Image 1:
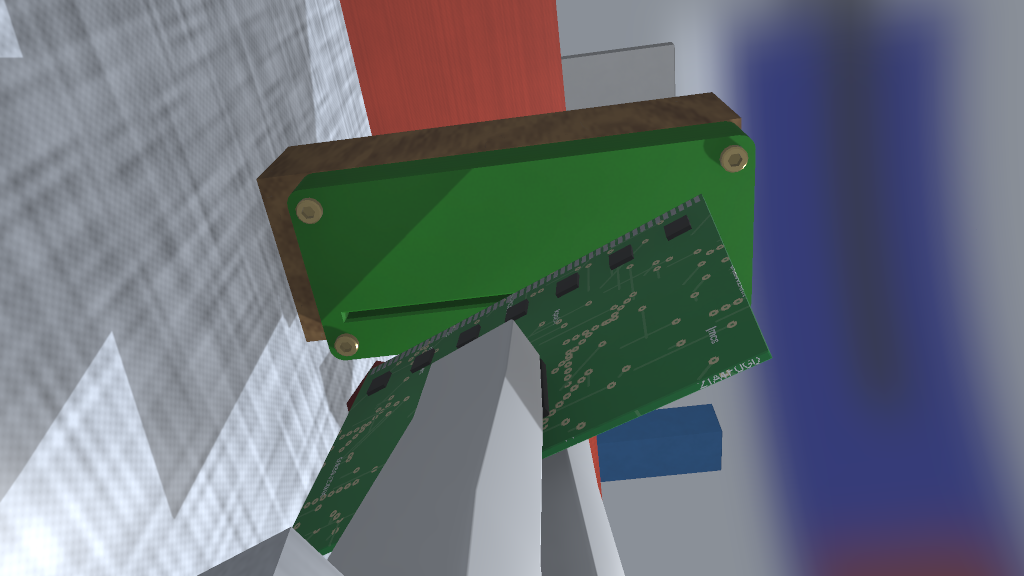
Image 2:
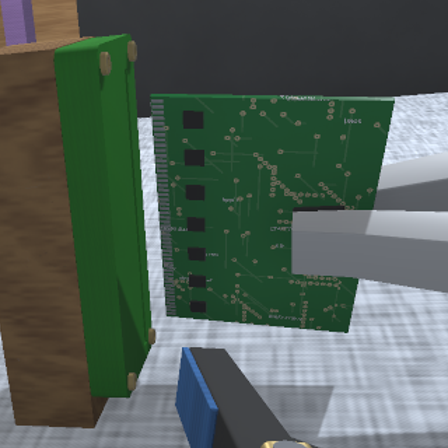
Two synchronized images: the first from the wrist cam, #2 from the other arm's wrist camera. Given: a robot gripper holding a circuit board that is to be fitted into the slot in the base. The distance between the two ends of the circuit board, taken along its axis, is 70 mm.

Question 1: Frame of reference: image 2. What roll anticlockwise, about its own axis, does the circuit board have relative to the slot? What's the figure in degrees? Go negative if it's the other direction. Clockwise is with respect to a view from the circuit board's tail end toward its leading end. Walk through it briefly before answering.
Across its leading end, its midline runs from [150, 102] to [166, 310]
Matched to the slot, that would run from [163, 78] to [156, 341]
So it's rolled about 25° anticlockwise
Final answer: 25
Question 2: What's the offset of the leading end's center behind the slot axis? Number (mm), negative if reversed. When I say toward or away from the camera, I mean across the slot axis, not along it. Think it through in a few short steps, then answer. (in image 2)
Image 2: leading end at [159, 220], slot at [136, 216]
Image 1: leading end at [523, 291], slot at [525, 296]
Let g be the gap along the axis, d the offset away from image 2's camera, and s the offset downward in image 2
s ≈ 1.5 mm
In image 2 it looks 8.1 mm out along the axis: 0.98 g + 0.2 d = 8.1
In image 1 it looks -1.4 mm out along the axis: 0.47 g + 0.87 d - 0.15 s = -1.4
Solving: g = 9.6 mm, d = -6.5 mm
Final answer: -6.5
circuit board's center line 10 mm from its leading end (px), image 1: [519, 309]
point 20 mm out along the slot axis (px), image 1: [526, 334]
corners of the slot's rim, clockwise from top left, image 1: [351, 313], [702, 273], [702, 279], [353, 319]
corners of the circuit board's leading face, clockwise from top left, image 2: [151, 101], [166, 309], [165, 311], [150, 104]
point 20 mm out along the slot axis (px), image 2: [191, 214]
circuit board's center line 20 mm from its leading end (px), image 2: [216, 223]
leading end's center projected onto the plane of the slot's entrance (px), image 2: [132, 221]
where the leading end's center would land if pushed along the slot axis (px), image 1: [522, 274]
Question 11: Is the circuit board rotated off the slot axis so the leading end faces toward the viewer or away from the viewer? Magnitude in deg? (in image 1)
1° away
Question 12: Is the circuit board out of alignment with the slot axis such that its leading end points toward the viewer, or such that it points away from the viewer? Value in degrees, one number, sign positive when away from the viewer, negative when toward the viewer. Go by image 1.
1
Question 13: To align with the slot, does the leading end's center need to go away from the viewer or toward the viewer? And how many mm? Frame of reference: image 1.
6.7 mm away
